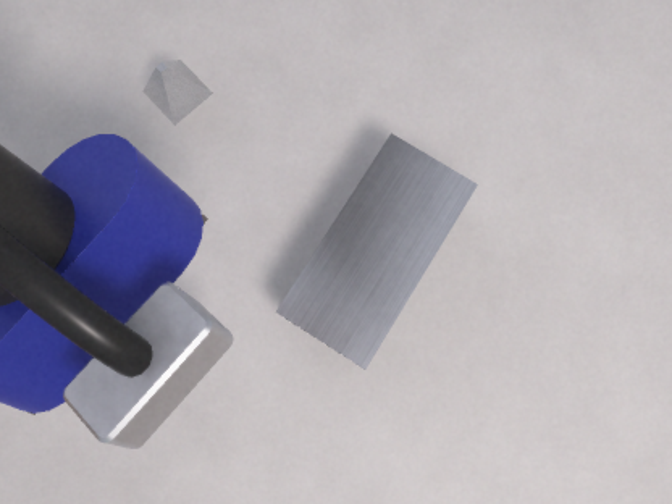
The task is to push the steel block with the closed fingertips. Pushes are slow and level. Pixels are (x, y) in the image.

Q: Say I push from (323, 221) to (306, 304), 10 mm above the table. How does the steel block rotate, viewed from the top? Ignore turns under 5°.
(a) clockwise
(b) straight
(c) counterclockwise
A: c
